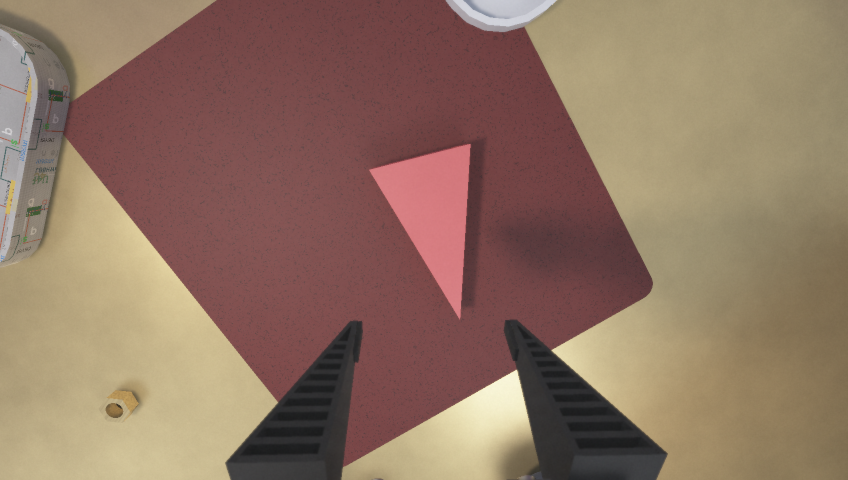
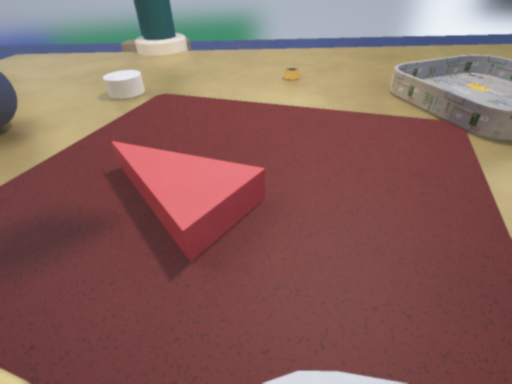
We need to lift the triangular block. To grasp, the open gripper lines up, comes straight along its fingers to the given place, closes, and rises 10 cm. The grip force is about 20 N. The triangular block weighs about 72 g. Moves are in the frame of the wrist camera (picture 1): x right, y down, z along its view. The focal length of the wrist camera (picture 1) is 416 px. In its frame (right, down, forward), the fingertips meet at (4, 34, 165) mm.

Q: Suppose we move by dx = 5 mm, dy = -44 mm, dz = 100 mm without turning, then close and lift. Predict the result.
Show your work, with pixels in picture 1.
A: Open fingertips: (394, 223) and (482, 223)
Their height above the table: 25 mm
Way in: clear.
Between the pads: nothing. They close 3 mm short of it.
Answer: The fingers miss it, and close on air.

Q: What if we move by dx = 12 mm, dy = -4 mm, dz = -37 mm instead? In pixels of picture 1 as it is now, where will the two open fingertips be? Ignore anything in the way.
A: (385, 336) and (566, 334)

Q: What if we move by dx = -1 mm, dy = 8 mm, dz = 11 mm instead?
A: (364, 340) and (497, 339)
